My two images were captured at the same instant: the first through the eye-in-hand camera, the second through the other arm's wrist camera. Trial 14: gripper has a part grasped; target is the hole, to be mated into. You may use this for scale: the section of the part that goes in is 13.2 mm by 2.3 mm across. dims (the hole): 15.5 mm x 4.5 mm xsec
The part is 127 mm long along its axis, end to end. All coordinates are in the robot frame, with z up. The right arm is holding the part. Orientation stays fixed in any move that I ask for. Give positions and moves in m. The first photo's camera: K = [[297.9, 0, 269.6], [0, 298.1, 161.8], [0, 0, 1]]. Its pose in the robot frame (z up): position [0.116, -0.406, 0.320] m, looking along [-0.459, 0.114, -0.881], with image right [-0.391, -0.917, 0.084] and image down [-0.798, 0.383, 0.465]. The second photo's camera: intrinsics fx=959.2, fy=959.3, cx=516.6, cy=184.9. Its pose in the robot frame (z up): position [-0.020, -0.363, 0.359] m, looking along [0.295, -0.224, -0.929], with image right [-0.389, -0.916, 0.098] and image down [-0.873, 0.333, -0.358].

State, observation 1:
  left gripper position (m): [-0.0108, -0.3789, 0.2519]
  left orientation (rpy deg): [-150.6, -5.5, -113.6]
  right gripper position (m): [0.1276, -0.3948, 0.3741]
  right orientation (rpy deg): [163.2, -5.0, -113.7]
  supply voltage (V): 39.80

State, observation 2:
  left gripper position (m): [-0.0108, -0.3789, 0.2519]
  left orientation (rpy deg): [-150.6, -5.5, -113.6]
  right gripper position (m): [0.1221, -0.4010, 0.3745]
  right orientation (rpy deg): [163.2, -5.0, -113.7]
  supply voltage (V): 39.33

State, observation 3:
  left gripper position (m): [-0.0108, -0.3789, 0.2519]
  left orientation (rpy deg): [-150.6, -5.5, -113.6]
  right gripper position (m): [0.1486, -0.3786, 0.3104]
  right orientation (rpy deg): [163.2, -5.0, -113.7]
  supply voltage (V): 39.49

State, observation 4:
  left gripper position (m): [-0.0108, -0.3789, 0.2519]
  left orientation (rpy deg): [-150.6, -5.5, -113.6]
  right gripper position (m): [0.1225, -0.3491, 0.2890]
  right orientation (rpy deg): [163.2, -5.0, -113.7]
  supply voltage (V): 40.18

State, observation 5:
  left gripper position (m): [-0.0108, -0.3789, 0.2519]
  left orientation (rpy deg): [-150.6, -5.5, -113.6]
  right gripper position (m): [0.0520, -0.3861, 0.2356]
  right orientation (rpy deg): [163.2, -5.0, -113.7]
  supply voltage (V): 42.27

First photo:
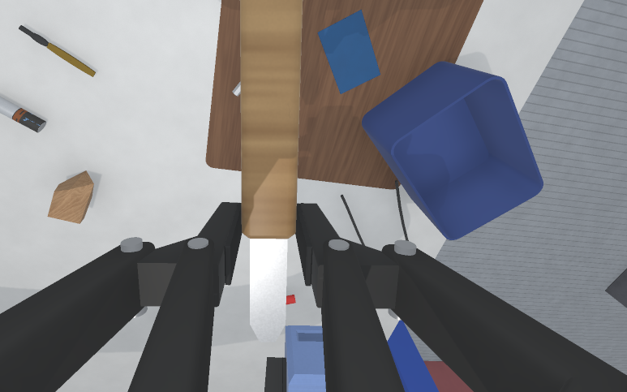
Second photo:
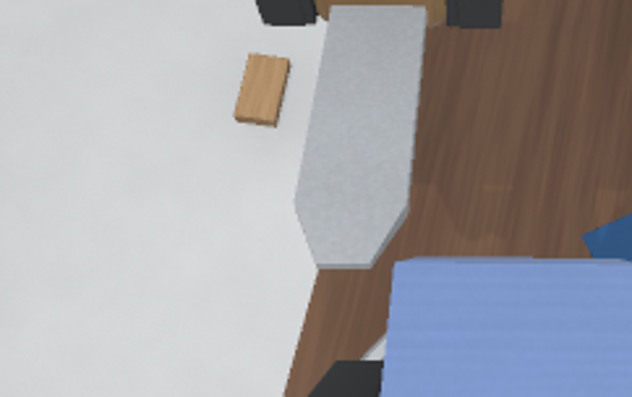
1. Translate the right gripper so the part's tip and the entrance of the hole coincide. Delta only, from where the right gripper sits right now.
[-0.0148, -0.0162, -0.0047]
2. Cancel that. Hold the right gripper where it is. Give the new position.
[0.0520, -0.3861, 0.2356]
